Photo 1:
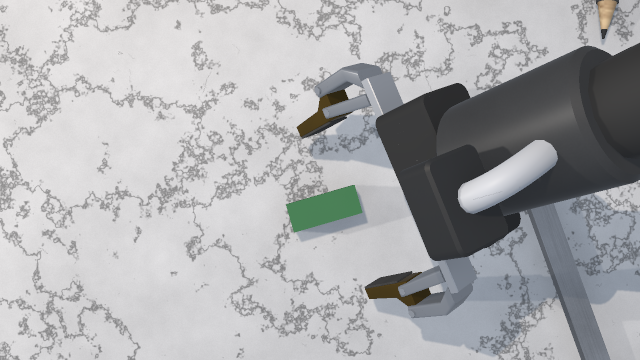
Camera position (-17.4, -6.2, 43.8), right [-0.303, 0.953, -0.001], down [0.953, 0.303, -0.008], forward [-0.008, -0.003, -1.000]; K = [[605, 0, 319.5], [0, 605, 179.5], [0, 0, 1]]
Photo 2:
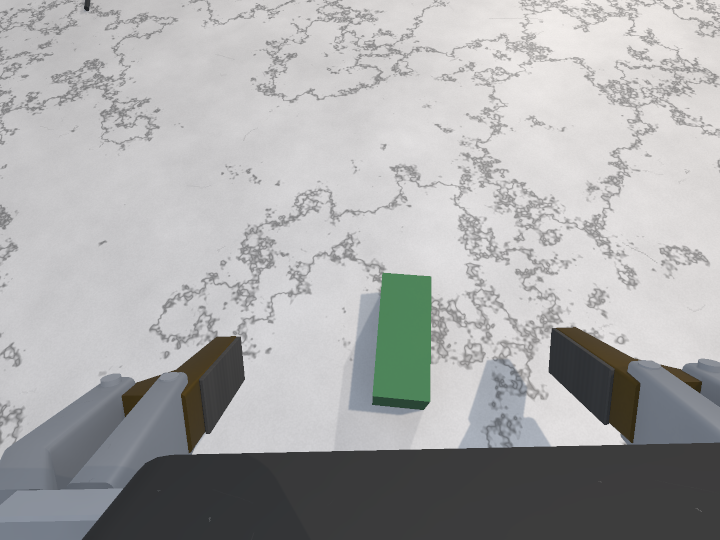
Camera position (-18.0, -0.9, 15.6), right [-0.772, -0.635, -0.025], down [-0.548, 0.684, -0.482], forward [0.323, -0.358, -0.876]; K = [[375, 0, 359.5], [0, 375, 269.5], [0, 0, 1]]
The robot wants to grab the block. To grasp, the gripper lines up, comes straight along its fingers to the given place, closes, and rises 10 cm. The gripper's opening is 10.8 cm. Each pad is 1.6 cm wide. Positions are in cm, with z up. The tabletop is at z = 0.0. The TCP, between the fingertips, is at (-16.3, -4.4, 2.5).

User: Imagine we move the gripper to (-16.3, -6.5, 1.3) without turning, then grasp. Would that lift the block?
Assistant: Yes.

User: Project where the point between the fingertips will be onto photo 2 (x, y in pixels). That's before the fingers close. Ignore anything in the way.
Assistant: (426, 322)
